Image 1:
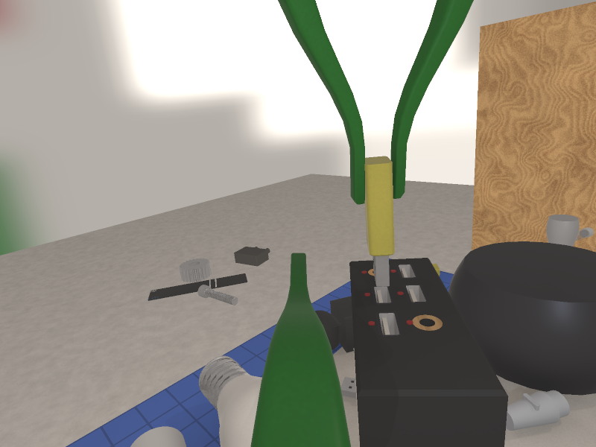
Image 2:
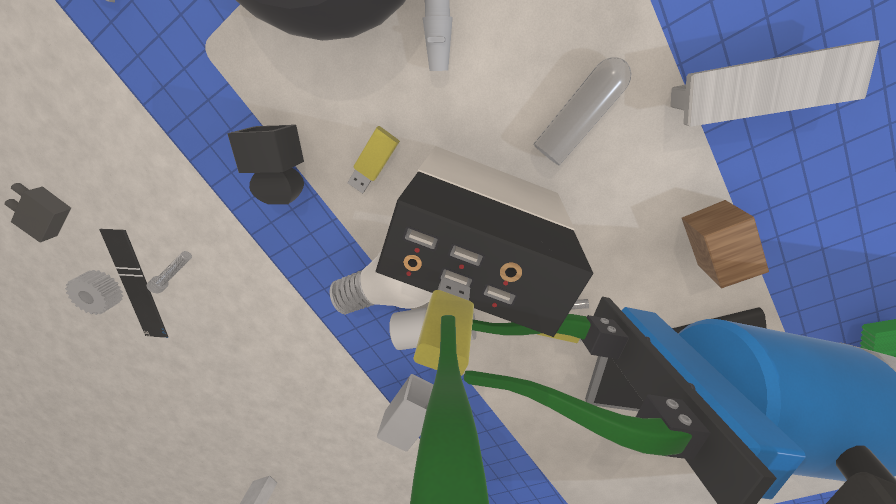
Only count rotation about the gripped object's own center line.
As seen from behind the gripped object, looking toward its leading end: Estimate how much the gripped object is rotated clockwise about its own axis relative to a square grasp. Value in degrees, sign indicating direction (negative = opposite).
+19.0

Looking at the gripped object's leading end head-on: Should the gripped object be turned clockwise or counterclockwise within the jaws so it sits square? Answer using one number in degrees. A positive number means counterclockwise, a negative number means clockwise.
-19.0

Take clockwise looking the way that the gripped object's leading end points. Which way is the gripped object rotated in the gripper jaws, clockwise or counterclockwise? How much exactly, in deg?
Clockwise, 19.0°
